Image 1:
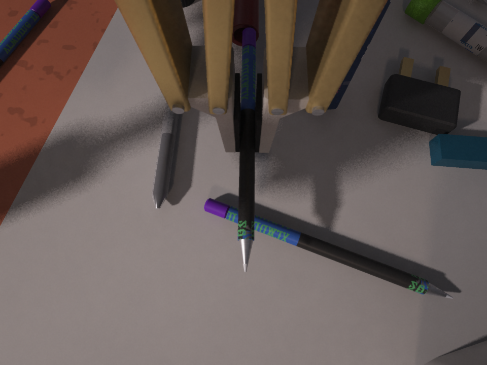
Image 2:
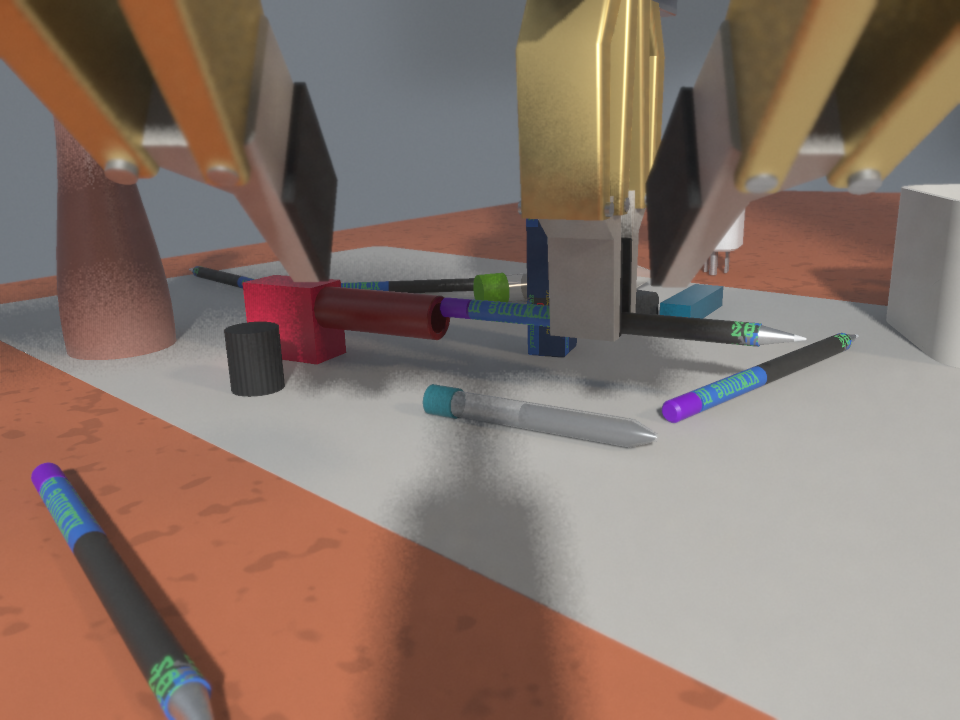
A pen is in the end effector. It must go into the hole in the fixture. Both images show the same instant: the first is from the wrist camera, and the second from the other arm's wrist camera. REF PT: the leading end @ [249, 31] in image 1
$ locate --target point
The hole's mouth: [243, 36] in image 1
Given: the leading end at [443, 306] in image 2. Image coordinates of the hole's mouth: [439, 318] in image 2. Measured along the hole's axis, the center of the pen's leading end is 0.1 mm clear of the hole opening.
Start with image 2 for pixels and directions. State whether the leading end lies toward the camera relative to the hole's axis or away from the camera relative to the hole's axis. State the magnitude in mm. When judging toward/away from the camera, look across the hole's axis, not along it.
2.0 mm away
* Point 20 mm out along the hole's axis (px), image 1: [243, 64]
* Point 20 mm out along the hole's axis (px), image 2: [484, 322]
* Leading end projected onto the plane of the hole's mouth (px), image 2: [443, 306]
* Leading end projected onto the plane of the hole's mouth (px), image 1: [249, 31]
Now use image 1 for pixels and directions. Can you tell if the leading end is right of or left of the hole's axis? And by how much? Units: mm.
3.1 mm right
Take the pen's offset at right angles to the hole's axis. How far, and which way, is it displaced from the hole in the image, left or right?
3.1 mm right
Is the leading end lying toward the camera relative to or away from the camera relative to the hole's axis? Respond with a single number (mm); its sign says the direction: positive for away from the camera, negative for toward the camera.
-3.8
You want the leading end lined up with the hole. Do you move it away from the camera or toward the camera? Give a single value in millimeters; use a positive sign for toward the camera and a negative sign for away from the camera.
-3.8
